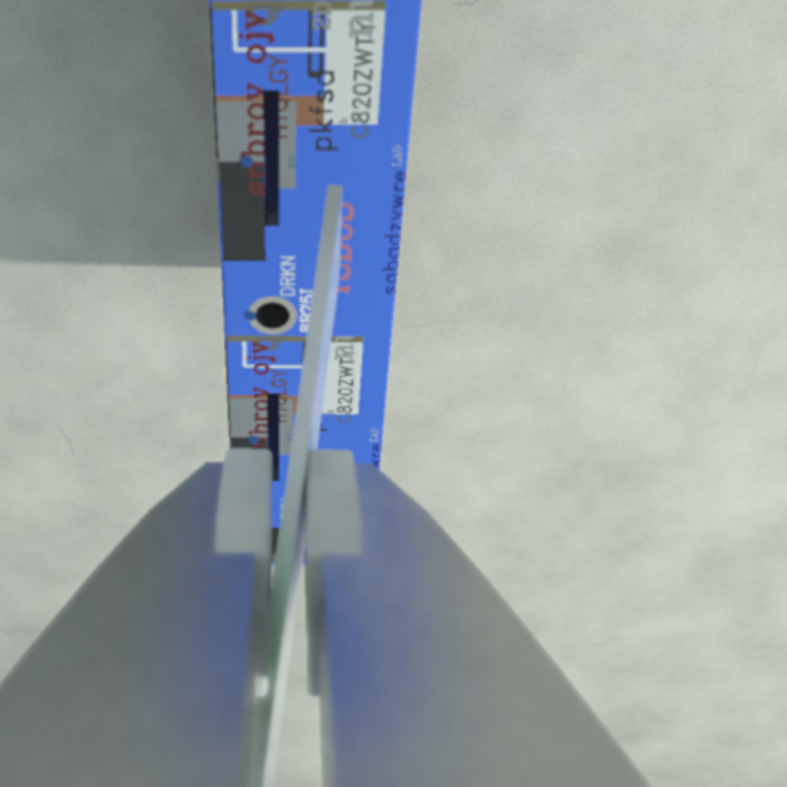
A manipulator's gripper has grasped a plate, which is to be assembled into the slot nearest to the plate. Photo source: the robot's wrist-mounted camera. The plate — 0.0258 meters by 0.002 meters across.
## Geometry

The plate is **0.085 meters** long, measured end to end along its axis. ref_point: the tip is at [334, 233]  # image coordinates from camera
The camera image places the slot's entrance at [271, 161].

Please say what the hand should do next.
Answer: Swing the plate's tail end 8 degrees right and 24 degrees closer to the camera, pivoting on its tip. Move the plate 0.98 cm left and 0.42 cm farther from the camera. Then slide it straight in.

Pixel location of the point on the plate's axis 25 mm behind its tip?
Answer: [313, 388]

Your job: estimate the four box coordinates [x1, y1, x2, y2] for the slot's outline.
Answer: [262, 89, 279, 225]

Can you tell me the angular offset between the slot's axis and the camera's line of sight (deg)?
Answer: 32

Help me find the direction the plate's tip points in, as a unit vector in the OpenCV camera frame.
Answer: [0.14, -0.90, 0.41]

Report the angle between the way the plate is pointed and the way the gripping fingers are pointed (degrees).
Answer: 48

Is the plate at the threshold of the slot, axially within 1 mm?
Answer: No

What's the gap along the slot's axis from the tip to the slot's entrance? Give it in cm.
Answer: 2.69 cm

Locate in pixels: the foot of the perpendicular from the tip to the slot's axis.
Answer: [268, 256]

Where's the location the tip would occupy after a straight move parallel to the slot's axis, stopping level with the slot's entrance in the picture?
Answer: [330, 138]

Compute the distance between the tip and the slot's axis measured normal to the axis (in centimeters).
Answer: 1.06
